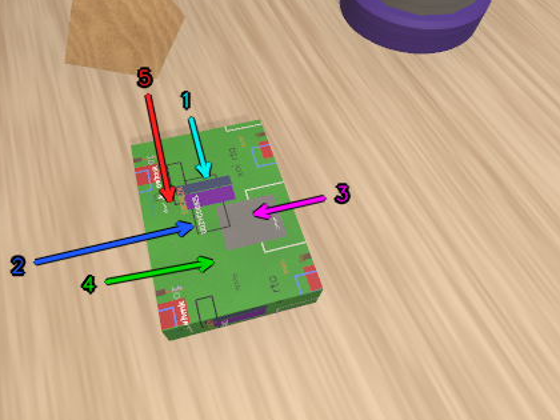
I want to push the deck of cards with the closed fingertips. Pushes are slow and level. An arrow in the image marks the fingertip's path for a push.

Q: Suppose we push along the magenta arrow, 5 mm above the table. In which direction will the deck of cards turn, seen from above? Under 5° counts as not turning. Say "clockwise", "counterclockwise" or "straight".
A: straight
